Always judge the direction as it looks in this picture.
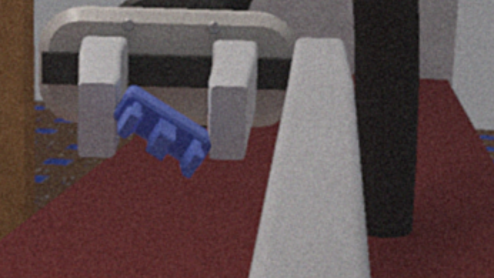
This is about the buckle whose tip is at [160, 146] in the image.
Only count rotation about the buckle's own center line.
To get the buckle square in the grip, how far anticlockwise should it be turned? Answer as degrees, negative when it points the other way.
31.5
